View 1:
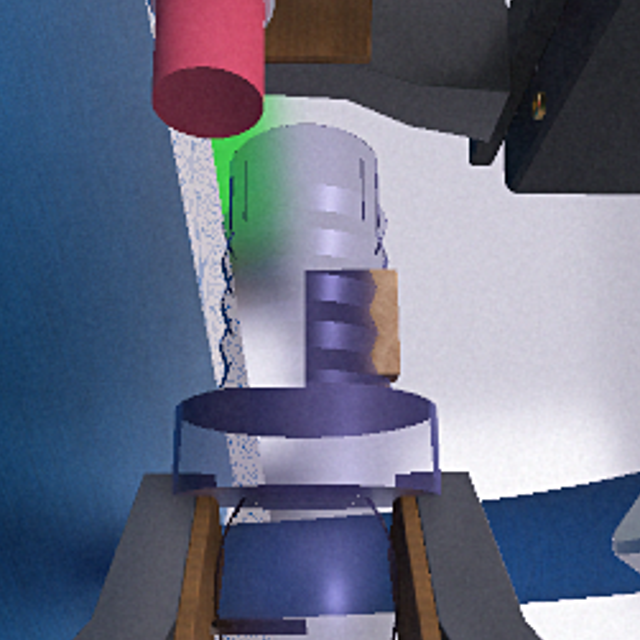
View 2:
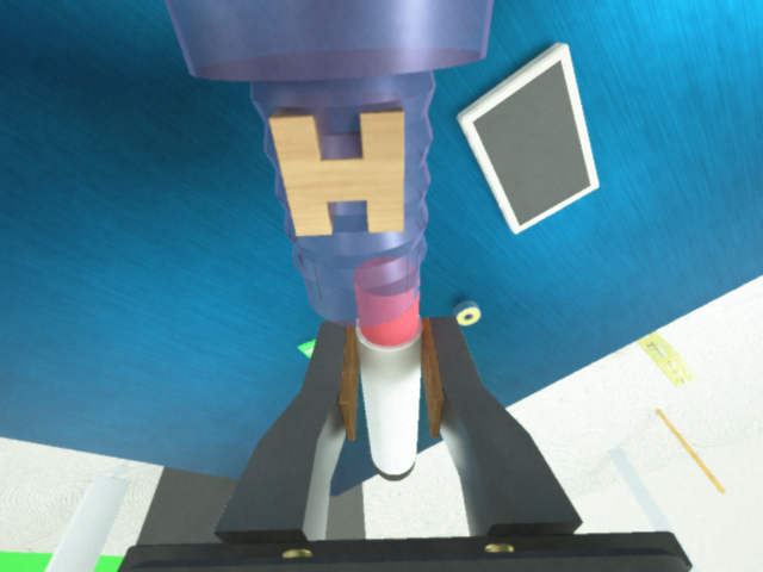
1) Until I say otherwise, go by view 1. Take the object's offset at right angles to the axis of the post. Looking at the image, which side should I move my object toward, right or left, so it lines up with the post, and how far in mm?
Left, 17 mm
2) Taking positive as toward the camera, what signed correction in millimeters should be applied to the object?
+4 mm
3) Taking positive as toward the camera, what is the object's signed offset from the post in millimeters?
-4 mm
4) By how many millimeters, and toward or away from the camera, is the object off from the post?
4 mm away from the camera.
